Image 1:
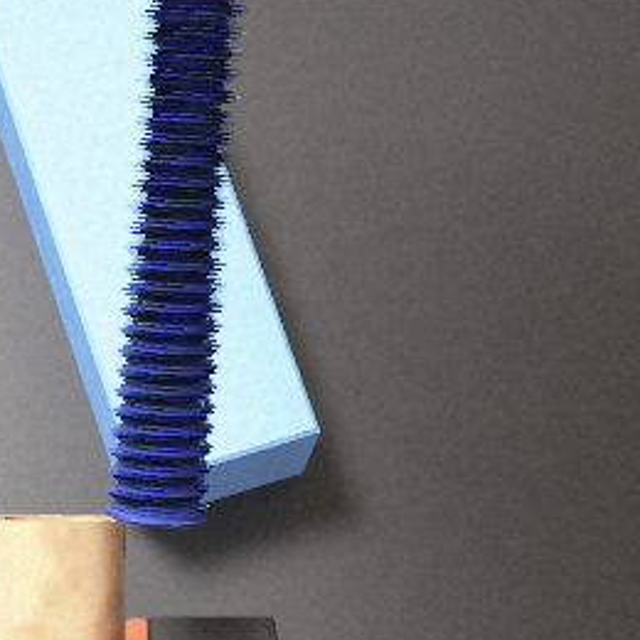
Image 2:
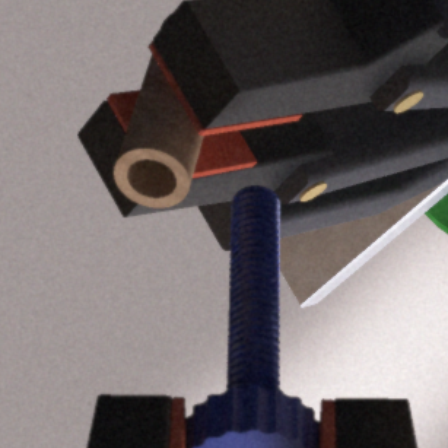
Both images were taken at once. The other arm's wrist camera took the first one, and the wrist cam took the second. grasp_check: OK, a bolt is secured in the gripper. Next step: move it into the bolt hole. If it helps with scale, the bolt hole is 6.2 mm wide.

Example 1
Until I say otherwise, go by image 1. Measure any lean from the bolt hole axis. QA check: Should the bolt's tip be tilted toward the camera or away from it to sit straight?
The tip should be tilted 7.4° toward the camera.
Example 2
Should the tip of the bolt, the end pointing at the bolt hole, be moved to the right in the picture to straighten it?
Yes
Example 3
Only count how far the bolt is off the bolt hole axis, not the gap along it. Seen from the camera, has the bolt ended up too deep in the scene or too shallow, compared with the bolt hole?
Too shallow
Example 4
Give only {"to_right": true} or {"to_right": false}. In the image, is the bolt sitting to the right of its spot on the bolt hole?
{"to_right": true}
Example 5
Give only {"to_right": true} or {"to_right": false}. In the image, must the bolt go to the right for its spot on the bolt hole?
{"to_right": false}
